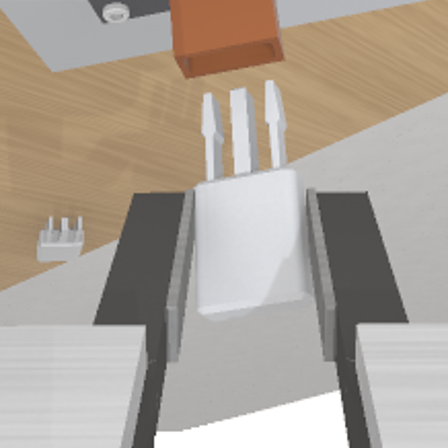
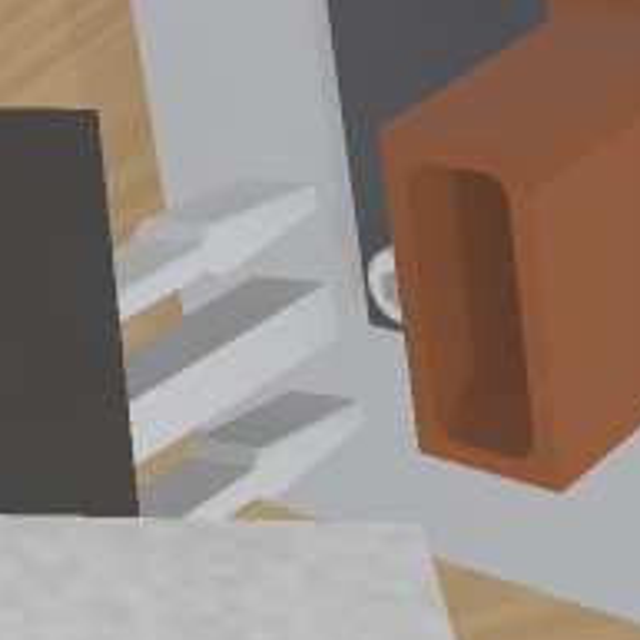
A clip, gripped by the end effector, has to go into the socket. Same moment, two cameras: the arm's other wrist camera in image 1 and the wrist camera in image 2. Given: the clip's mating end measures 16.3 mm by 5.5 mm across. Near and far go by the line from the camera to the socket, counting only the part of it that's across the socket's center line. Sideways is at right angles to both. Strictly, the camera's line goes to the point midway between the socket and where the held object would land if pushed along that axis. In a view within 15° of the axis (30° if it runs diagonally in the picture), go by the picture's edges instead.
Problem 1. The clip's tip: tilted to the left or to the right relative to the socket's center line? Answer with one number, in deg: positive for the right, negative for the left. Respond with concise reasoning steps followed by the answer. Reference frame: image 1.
Tip at (241, 92)
30 mm back along its center line: (251, 240)
If it were straight, that would be at (259, 238)
The difference has a component of 7.4 px to the left
At about 5.49 px/mm, that's 7.4 / 5.49 = 1.3 mm
Its rear end leans asin(1.3 / 30) = 2° that way, so its tip points to the right
Answer: 2
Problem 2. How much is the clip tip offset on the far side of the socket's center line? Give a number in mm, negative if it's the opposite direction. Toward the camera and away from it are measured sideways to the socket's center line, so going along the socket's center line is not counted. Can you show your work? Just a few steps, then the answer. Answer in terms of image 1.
Image 1: tip at (241, 92), socket at (230, 58)
Image 2: tip at (302, 302), socket at (469, 312)
Let g be the gap along the axis, d the offset away from image 1's camera, and s the offset to the right in image 1
s ≈ 1.4 mm
In image 1 it looks 7.1 mm out along the axis: 0.87 g + 0.5 d = 7.1
In image 2 it looks -6.0 mm across the axis (down is positive): -0.75 d + 0.67 s = -6.0
Solving: g = 2.8 mm, d = 9.3 mm
Answer: 9.3
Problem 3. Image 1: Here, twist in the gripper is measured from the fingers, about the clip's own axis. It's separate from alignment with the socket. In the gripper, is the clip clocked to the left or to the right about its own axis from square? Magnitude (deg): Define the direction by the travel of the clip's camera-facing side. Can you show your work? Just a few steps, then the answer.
Across its tip, its midline runs from (207, 99) to (276, 85)
Square in the fingers, that would run from (205, 94) to (277, 90)
So it's rolled about 18° to the left
Answer: 18° left
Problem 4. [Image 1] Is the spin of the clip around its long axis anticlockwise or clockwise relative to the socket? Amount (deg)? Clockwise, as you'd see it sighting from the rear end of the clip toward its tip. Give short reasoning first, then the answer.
Across its tip, its midline runs from (207, 99) to (276, 85)
Matched to the socket, that would run from (206, 97) to (277, 87)
So it's rolled about 8° anticlockwise
Answer: 8° anticlockwise
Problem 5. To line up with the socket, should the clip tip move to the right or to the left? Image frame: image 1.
left
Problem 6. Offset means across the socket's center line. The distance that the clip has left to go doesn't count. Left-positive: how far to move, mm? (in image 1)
1.4 mm
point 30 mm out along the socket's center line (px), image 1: (247, 207)
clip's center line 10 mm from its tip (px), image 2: (186, 372)
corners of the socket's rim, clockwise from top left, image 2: (401, 156), (506, 176), (537, 465), (436, 437)
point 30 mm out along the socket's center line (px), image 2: (102, 582)
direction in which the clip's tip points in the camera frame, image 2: [0.71, -0.35, 0.61]
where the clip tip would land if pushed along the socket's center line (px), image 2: (332, 281)
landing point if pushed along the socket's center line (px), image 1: (240, 80)
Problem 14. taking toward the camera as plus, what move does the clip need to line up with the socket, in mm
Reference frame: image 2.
+7.4 mm
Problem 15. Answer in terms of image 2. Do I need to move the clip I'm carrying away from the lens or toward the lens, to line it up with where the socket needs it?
I need to move it toward the lens.
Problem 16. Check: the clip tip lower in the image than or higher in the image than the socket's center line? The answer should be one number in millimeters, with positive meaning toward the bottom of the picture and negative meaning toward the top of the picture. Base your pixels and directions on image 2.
-5.8
